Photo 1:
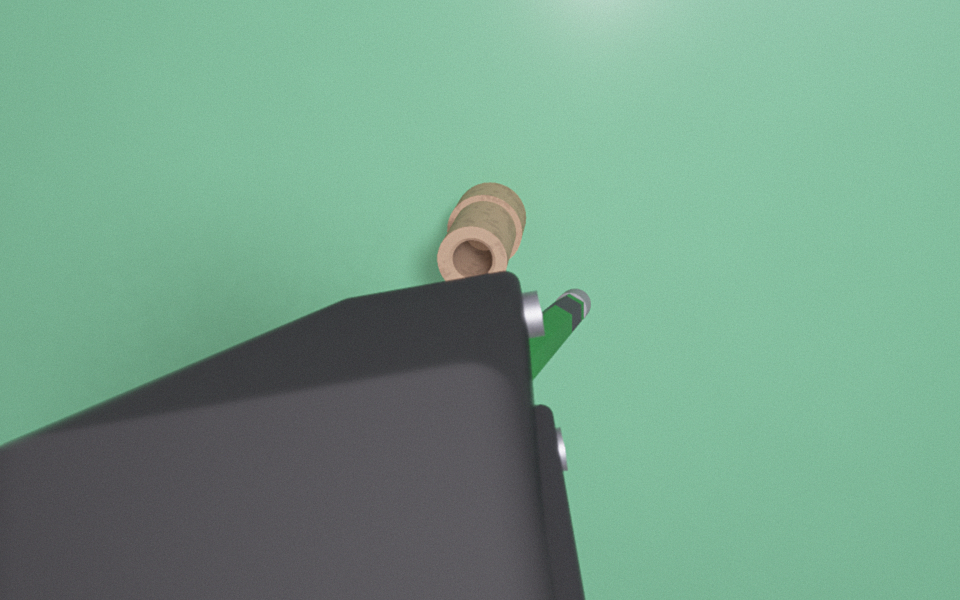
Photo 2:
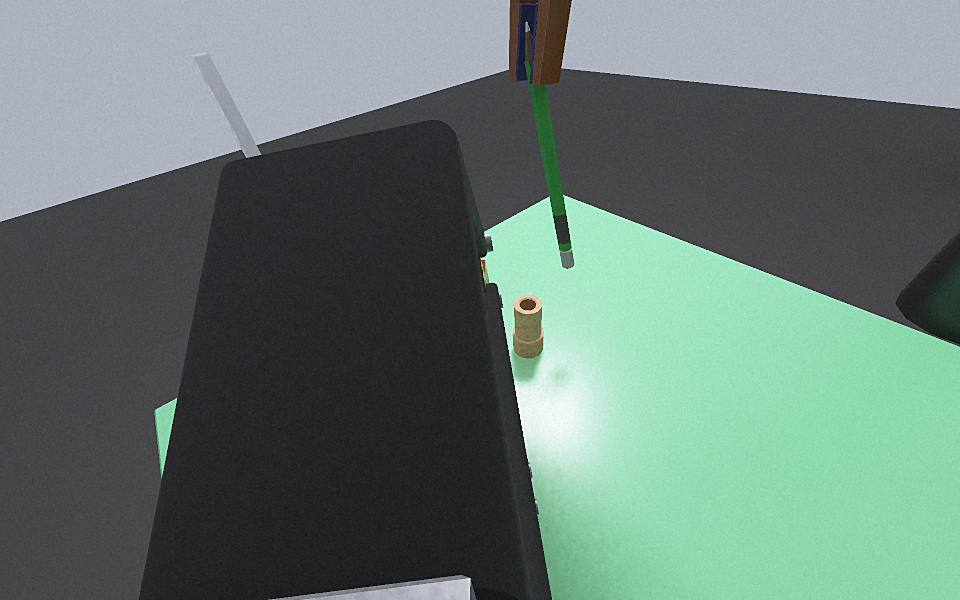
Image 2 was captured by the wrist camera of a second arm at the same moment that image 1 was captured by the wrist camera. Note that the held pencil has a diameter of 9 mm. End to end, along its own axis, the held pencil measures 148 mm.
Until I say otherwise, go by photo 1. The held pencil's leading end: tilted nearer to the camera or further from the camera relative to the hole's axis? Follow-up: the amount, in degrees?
12.1° further
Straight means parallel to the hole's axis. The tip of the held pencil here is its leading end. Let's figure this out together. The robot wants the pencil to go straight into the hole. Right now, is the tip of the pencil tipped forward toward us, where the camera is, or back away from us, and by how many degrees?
Back away from us, 12.1 degrees.
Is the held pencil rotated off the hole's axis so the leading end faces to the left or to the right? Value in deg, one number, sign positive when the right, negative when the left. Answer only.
8.3
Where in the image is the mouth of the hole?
(472,260)
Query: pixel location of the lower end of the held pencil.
(575,303)
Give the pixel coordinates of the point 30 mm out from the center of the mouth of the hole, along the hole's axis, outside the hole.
(458,292)
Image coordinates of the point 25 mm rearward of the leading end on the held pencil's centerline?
(564,314)
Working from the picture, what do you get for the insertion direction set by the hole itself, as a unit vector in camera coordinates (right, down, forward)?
[0.12, -0.34, 0.93]
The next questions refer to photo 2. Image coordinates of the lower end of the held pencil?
(568,266)
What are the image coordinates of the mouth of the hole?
(527,303)
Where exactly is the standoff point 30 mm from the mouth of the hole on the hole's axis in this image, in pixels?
(527,273)
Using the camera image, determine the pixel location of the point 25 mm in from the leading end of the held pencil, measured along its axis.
(563,235)
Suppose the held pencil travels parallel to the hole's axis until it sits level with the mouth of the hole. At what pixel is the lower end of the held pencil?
(566,291)
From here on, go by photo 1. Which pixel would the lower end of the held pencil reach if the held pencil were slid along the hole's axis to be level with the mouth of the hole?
(577,275)
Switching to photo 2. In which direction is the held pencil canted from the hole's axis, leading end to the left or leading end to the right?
right
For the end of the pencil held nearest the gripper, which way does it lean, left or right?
left
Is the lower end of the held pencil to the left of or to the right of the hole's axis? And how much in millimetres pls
28.8 mm right
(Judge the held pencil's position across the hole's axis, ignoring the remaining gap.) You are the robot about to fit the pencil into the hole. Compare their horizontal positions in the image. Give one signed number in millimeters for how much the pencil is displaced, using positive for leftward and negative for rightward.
-28.8 mm
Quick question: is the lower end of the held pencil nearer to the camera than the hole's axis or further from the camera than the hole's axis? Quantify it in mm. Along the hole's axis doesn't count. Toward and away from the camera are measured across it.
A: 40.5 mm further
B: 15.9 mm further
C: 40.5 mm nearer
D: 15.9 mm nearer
B
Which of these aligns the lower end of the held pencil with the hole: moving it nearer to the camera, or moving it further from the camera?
nearer
